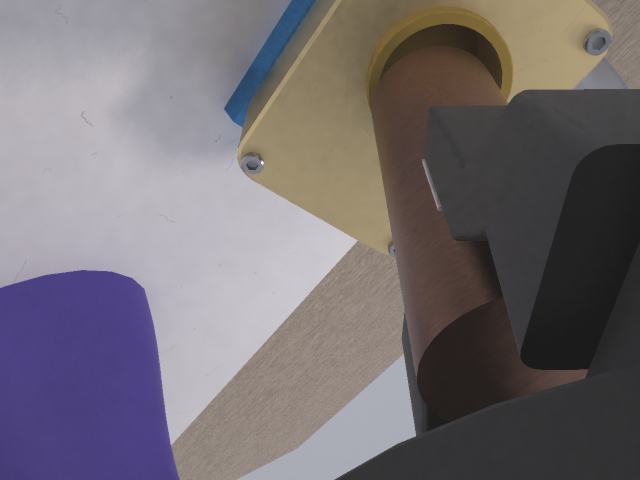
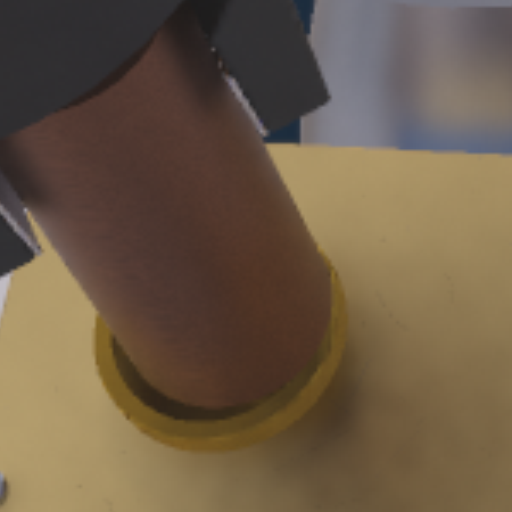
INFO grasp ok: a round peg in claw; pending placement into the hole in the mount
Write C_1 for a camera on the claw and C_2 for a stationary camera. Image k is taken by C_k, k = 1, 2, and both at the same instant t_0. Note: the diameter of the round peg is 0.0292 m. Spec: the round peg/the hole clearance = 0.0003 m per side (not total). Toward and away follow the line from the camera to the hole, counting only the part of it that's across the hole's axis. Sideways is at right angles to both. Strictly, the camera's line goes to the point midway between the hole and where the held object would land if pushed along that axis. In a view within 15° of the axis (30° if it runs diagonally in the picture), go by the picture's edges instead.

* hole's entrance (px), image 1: (439, 87)
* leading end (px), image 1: (432, 107)
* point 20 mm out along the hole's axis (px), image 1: (456, 121)
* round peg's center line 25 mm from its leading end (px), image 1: (452, 161)
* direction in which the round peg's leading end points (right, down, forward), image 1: [-0.01, -0.62, 0.78]
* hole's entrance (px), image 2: (214, 320)
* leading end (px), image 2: (227, 308)
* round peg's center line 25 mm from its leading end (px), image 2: (175, 222)
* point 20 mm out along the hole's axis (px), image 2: (167, 257)
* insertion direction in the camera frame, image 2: [0.27, 0.44, 0.86]
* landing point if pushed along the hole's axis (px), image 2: (238, 324)
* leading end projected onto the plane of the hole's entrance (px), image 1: (429, 98)

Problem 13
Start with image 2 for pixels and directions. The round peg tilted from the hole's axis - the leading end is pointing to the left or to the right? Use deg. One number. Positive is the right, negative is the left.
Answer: -2.5

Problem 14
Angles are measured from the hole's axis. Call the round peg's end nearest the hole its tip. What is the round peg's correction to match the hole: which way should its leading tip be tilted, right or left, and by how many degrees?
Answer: Right, 2.5 degrees

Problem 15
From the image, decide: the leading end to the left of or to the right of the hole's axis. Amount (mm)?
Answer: 2.4 mm right

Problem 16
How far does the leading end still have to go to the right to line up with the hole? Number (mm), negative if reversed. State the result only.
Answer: -2.4

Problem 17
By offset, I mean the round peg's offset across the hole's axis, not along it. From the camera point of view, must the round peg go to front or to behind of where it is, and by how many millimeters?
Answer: To behind, 2.7 mm

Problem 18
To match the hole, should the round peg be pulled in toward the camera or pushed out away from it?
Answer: Pushed out

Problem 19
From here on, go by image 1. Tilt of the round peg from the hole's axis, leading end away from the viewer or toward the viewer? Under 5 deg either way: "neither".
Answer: neither

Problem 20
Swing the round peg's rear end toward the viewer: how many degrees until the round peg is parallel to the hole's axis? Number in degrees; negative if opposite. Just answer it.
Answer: 2.2

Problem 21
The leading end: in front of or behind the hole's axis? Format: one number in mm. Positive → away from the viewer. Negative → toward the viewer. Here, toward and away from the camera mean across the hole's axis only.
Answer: 1.4

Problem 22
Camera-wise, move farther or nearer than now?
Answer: Nearer
